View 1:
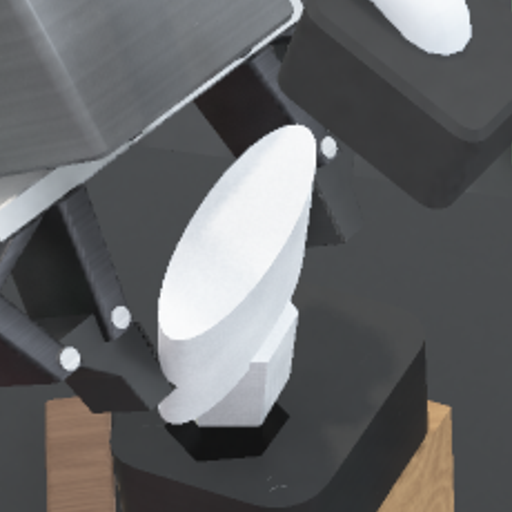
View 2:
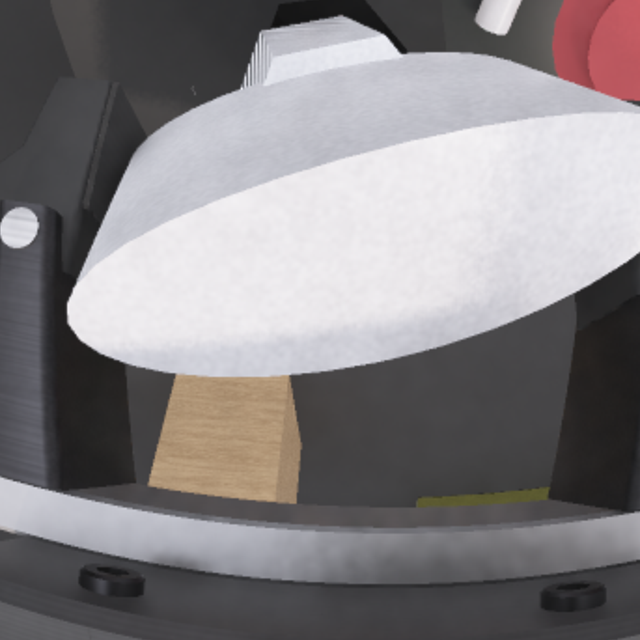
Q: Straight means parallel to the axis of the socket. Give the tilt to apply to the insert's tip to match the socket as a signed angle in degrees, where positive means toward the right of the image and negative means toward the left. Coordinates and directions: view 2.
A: +10°

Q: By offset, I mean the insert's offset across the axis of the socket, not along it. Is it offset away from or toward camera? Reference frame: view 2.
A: Away

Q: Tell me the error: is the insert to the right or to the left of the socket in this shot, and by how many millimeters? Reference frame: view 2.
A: To the left, 2.4 millimeters

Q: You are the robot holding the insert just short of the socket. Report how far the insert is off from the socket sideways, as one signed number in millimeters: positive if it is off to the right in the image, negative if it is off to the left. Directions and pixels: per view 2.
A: -2.4 mm

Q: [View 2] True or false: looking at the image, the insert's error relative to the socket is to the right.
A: False

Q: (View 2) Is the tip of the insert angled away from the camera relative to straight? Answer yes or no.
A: yes

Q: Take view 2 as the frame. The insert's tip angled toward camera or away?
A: away
